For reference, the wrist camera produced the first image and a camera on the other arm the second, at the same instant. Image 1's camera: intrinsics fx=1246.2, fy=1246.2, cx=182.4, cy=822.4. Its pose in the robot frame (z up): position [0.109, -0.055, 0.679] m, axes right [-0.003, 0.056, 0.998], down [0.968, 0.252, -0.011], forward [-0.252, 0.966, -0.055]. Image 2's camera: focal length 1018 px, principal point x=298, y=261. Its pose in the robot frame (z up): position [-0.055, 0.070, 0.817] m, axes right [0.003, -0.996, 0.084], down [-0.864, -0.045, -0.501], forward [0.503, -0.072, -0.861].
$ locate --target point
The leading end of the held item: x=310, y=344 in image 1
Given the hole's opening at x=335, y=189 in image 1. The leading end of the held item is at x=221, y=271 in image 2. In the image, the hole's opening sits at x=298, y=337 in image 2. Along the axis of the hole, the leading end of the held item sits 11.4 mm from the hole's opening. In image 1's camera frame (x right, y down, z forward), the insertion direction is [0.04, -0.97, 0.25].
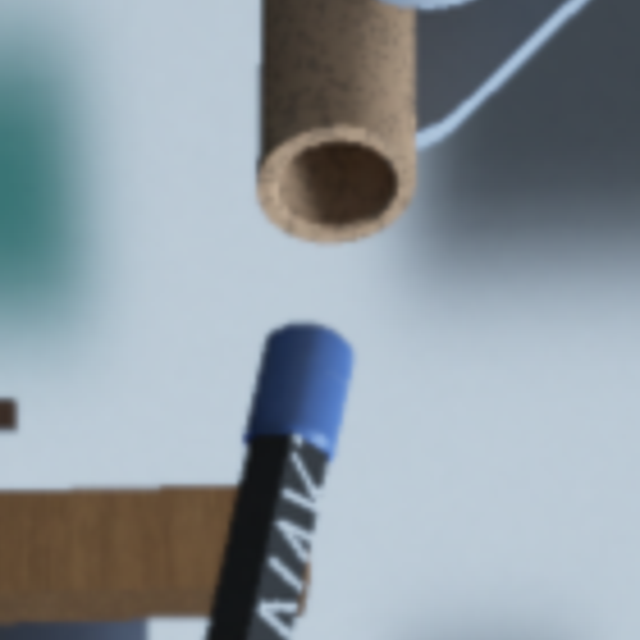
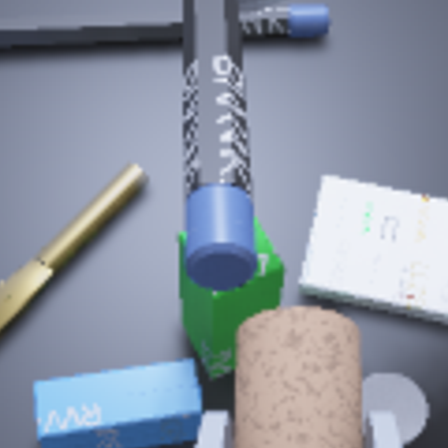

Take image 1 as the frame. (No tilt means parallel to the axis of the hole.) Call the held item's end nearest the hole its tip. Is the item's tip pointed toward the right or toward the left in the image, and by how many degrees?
Toward the right, 11°

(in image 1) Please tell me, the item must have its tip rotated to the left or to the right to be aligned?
To the left.

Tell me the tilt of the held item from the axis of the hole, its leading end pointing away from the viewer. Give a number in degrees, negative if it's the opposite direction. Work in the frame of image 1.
-3

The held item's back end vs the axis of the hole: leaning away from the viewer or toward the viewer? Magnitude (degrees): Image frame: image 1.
3 degrees away

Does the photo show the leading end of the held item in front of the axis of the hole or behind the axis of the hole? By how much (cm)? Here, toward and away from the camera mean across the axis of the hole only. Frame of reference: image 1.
1.11 cm behind

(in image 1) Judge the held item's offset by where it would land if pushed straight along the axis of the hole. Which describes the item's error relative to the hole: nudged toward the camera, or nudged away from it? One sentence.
It's nudged away from the camera.

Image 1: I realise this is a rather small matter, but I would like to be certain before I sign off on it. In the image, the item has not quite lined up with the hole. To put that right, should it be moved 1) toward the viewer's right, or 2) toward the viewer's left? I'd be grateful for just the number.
1

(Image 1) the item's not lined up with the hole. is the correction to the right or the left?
to the right
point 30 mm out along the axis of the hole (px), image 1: x=334, y=433
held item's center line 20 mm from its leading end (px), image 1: x=276, y=503
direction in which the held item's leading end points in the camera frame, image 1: [0.21, -0.96, 0.17]
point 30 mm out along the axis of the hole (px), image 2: x=298, y=166
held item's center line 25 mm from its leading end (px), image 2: x=216, y=157
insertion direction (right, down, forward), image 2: [0.00, 0.85, -0.53]
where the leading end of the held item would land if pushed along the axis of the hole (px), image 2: x=218, y=340
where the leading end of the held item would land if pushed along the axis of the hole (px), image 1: x=311, y=259

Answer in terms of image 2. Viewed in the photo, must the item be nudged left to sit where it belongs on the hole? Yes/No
No

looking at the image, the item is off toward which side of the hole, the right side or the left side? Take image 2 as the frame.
the left side
